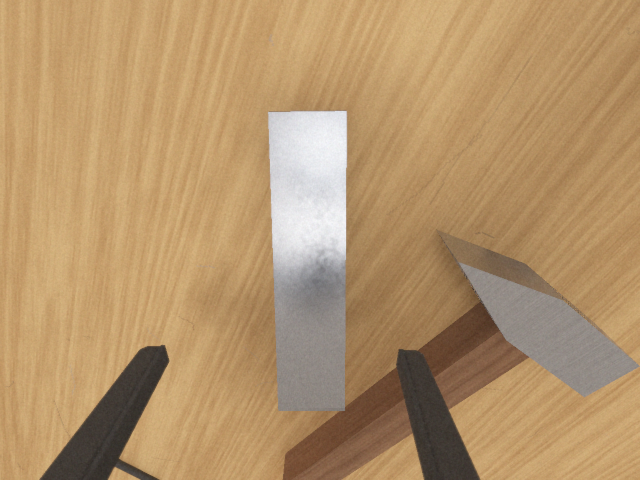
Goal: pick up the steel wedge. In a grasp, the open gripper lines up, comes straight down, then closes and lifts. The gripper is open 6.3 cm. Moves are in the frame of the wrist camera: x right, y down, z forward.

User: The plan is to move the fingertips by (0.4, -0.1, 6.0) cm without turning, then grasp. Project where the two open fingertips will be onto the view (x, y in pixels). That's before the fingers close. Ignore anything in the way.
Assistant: (238, 306) and (375, 308)

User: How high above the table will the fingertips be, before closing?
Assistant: 1.5 cm

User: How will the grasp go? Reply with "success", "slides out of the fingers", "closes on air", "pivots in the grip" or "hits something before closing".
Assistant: success

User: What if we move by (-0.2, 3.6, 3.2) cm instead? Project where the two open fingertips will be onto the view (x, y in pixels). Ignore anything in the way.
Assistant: (202, 419) and (371, 422)

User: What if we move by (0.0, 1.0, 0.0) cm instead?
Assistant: (167, 390) and (397, 393)

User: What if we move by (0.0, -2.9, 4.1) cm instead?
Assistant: (215, 245) and (373, 248)

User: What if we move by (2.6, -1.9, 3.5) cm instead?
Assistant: (277, 270) and (442, 273)

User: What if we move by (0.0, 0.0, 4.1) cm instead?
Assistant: (215, 317) and (372, 319)

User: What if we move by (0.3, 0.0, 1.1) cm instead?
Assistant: (195, 340) and (399, 343)

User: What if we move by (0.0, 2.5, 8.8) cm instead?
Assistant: (243, 342) and (358, 344)
